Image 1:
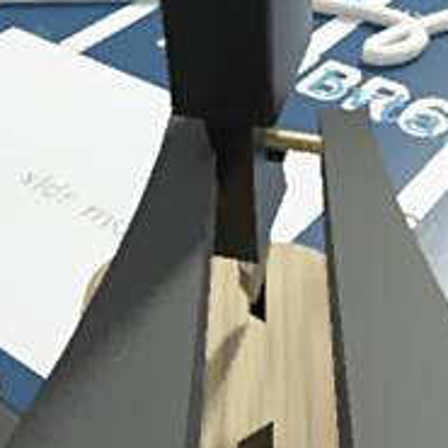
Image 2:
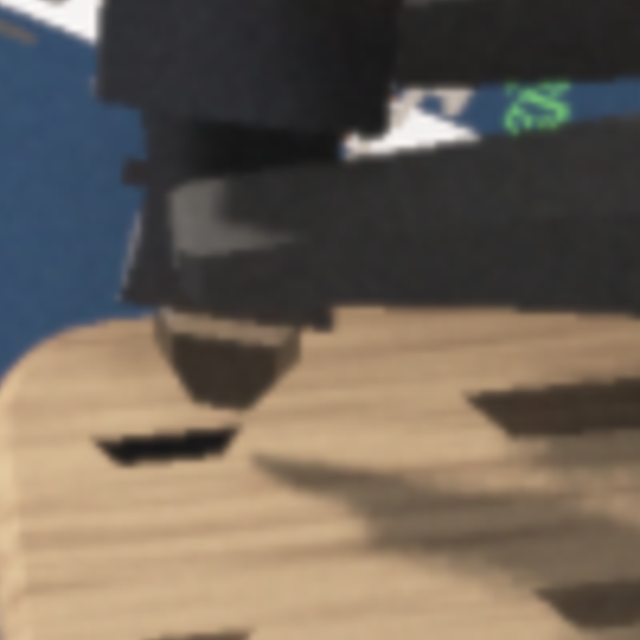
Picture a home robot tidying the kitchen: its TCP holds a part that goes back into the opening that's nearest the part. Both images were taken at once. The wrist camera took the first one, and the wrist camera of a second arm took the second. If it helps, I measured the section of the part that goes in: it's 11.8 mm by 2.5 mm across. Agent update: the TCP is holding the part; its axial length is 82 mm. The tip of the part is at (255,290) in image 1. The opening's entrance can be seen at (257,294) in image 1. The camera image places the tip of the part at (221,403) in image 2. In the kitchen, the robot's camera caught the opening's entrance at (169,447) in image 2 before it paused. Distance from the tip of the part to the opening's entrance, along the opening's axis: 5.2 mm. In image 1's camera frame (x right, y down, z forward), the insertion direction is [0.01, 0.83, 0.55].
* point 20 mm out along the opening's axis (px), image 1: (255,201)
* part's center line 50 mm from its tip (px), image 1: (242,15)
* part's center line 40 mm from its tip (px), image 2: (249,63)
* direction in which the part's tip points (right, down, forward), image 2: [-0.04, 0.80, 0.60]
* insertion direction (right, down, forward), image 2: [0.00, 0.81, 0.59]
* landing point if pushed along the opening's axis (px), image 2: (219,443)
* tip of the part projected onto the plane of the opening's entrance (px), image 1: (256,313)
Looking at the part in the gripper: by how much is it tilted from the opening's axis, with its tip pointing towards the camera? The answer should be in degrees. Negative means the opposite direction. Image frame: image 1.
-2
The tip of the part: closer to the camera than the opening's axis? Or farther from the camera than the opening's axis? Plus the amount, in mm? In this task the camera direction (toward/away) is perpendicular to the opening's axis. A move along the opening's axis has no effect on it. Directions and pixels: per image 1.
closer, 4.2 mm
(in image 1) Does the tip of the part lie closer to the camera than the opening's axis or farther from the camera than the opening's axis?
closer
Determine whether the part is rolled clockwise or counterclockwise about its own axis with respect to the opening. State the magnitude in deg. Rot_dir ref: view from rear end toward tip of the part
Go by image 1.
clockwise, 15°
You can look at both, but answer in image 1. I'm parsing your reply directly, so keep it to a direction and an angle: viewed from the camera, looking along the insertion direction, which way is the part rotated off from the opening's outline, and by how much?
clockwise 15°
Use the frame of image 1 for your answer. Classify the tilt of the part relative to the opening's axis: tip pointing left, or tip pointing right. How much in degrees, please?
right, 1°
